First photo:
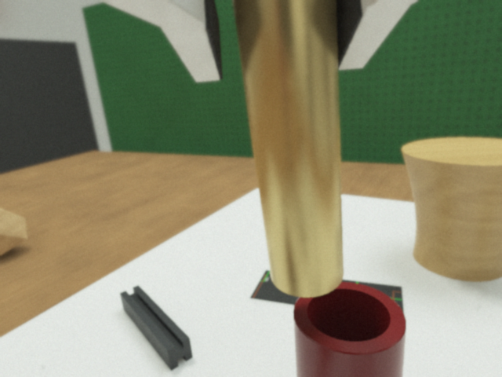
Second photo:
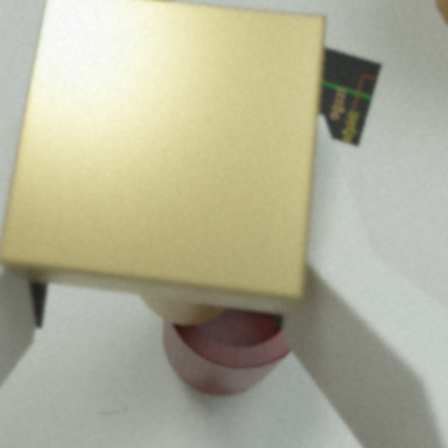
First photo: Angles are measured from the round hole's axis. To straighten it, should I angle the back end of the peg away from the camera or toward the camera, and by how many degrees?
Away from the camera, 7.3 degrees
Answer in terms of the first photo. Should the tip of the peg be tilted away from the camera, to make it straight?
No
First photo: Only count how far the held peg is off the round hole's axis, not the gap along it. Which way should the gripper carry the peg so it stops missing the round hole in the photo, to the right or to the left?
It should carry it to the right.
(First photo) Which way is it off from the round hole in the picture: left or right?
Left
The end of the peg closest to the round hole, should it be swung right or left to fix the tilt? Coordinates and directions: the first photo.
It should be swung left.
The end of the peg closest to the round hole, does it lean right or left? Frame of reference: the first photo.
It leans right.
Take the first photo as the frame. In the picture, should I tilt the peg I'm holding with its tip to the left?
Yes
